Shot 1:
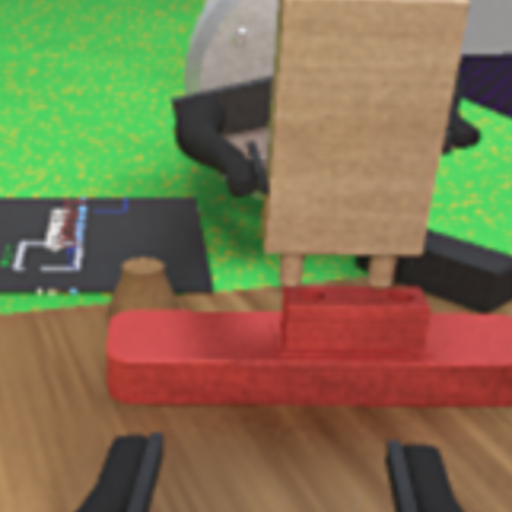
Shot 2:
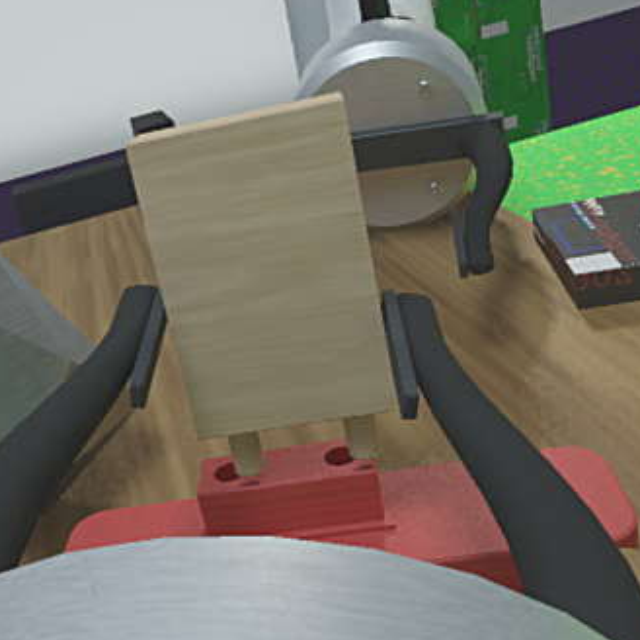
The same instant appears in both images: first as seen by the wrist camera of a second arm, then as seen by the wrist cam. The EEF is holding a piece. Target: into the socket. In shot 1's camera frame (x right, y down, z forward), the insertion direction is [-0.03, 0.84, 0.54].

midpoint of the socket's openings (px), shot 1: (356, 296)
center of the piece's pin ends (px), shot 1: (334, 282)
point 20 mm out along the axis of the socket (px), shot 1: (365, 221)
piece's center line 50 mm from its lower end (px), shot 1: (360, 88)
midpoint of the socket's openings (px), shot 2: (284, 464)
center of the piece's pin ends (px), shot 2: (307, 462)
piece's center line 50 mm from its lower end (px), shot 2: (257, 225)
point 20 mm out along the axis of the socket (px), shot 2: (265, 381)
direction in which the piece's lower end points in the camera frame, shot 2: [0.22, 0.94, 0.27]
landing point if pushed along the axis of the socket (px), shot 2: (309, 470)
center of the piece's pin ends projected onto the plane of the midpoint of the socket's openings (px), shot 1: (334, 290)
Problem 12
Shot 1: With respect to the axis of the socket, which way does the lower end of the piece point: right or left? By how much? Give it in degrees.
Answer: left, 1 degree
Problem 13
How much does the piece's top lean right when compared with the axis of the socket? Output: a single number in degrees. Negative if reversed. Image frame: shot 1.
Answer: 1
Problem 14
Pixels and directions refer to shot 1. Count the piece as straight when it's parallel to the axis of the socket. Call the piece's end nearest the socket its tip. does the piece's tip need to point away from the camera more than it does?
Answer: no
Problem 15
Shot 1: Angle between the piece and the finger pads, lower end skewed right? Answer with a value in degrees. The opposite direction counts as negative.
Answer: -13
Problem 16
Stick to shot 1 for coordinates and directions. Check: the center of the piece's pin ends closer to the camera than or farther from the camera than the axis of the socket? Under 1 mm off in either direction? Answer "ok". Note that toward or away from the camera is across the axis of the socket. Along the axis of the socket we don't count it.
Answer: farther
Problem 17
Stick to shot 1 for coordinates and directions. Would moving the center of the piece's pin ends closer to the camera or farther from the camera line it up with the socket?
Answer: closer
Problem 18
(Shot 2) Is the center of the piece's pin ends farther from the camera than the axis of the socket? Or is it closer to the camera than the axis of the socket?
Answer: closer
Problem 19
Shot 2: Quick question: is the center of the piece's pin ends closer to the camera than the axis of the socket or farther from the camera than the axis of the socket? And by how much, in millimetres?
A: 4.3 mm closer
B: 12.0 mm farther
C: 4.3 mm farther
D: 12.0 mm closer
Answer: A
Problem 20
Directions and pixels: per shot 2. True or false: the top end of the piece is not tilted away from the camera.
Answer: False
